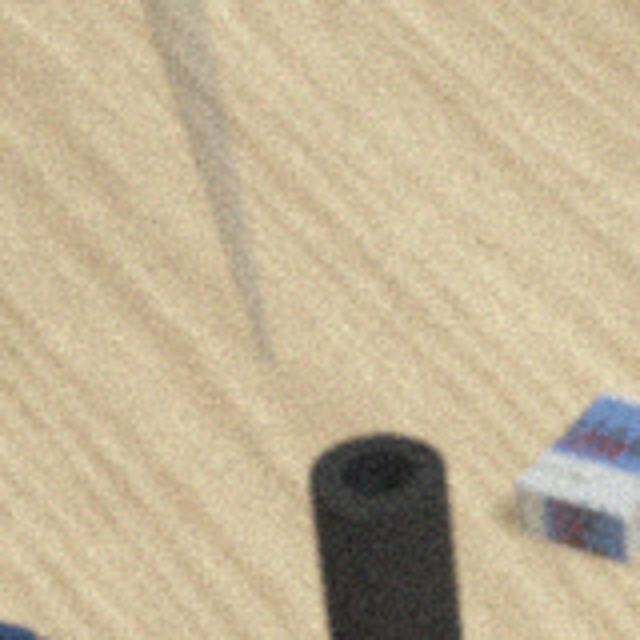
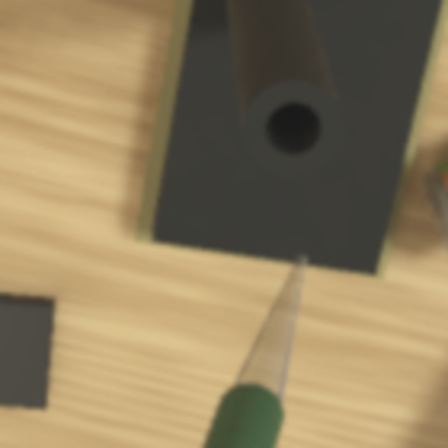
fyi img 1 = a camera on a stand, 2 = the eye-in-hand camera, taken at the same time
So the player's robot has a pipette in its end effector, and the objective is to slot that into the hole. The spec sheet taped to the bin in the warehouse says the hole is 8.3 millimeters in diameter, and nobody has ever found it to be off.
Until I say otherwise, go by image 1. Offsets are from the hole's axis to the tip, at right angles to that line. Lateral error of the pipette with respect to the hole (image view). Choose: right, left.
Left
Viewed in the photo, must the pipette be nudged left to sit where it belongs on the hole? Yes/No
No
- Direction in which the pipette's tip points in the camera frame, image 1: [0.18, 0.80, 0.57]
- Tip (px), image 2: (302, 258)
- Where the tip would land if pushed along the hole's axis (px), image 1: (290, 524)
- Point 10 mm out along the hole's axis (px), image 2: (298, 151)
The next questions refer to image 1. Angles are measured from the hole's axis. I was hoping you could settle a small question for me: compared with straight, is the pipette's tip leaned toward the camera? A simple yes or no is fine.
Yes
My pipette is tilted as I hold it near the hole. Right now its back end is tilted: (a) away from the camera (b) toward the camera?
a
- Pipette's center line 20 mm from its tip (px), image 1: (219, 176)
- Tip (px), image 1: (268, 360)
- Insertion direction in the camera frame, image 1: [0.04, 0.72, 0.69]
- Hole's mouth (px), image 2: (293, 128)
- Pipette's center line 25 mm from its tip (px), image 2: (276, 335)
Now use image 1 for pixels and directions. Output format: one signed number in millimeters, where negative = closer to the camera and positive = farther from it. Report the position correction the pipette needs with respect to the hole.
8
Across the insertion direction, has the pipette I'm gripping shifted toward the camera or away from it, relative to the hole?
It has shifted toward the camera.
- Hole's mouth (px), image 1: (377, 473)
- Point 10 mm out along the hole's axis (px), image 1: (368, 394)
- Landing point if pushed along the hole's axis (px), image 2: (292, 205)
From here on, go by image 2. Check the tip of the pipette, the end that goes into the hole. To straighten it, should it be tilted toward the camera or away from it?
Toward the camera
